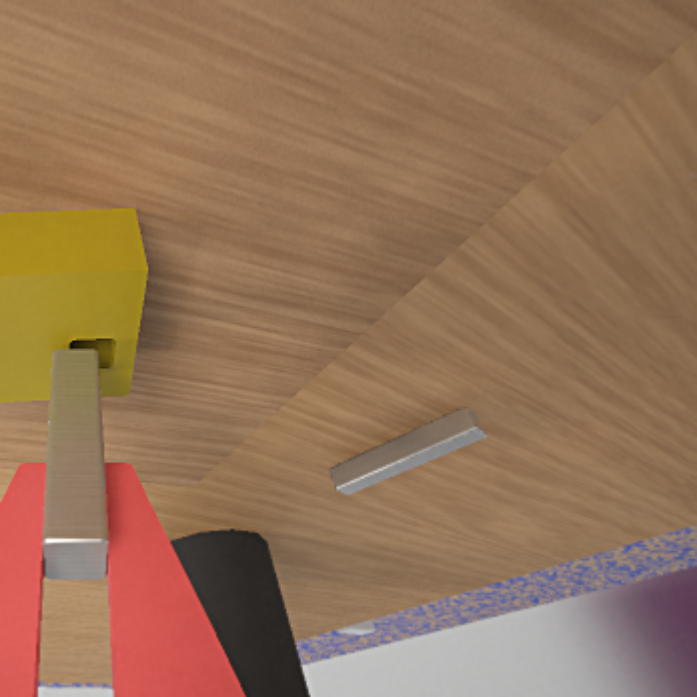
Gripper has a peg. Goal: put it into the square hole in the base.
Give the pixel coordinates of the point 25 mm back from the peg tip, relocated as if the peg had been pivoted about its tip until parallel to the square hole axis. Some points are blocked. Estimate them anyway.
(83, 450)
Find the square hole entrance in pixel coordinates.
(91, 354)
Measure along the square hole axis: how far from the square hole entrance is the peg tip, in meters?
0.004 m
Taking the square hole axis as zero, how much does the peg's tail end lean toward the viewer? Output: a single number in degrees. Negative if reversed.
+17
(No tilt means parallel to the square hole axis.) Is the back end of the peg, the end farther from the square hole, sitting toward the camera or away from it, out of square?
Toward the camera
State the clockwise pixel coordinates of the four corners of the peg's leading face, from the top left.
(54, 349), (96, 349), (95, 384), (55, 384)
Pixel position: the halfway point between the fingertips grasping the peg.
(75, 469)
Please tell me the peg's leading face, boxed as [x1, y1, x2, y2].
[54, 349, 96, 384]
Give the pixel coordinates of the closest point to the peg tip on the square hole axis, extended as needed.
(93, 367)
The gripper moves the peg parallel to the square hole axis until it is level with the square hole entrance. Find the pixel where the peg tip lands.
(74, 355)
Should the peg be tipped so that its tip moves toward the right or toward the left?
Its tip should move toward the left.
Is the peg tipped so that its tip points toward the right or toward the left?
Its tip points toward the right.
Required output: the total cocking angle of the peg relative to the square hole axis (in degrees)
17
